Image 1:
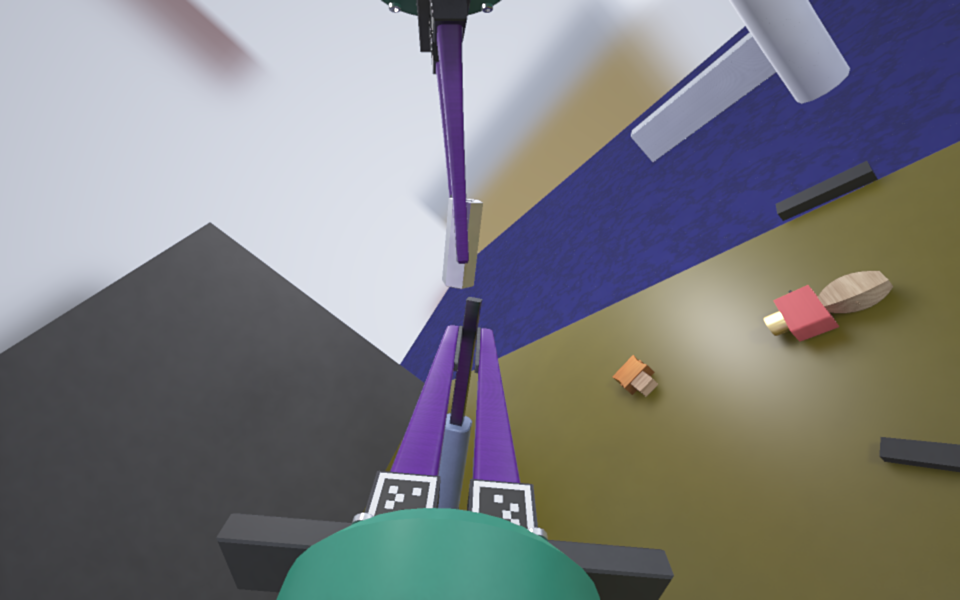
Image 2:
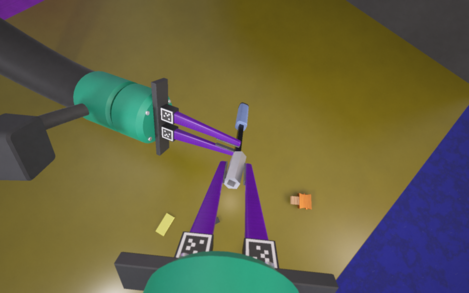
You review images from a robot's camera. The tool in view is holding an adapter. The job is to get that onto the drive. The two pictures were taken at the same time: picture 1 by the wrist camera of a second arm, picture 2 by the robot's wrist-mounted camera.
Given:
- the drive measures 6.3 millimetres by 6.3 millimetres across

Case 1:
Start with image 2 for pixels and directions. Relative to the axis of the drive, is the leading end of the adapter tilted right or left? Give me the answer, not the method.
Right
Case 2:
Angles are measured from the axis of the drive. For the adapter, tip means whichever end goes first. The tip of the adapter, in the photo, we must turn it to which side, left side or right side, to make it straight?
left
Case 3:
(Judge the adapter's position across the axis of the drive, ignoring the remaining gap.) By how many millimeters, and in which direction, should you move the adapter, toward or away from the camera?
8.3 mm away from the camera
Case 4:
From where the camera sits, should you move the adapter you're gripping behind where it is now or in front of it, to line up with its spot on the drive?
Behind
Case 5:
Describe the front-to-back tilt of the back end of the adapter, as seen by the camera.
Leaning toward the camera
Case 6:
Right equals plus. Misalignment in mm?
2.3 mm
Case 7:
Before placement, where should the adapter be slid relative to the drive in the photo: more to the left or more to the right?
It should be slid more to the left.
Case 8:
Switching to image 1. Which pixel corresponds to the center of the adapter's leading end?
[457, 283]
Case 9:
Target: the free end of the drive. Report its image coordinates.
[474, 299]
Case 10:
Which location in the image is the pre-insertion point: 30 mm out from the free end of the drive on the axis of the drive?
[484, 233]
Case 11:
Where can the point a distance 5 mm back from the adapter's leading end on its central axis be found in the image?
[458, 273]
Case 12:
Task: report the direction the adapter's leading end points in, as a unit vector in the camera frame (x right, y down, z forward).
[-0.11, 0.93, 0.35]
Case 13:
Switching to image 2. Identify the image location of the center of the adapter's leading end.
[239, 156]
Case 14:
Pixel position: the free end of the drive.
[236, 158]
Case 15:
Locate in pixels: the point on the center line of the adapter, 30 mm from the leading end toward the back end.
[233, 177]
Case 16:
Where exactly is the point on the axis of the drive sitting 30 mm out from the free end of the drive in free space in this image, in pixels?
[233, 179]
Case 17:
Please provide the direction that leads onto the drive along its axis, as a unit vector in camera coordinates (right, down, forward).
[0.10, -0.62, 0.78]
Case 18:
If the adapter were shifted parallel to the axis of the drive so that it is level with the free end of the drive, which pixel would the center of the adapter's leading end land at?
[239, 152]
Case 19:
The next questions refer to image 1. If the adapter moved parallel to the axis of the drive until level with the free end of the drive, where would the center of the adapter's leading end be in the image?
[455, 296]
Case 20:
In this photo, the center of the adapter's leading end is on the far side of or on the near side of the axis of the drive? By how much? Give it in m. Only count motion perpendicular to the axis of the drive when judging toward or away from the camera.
Far side, 0.0015 m
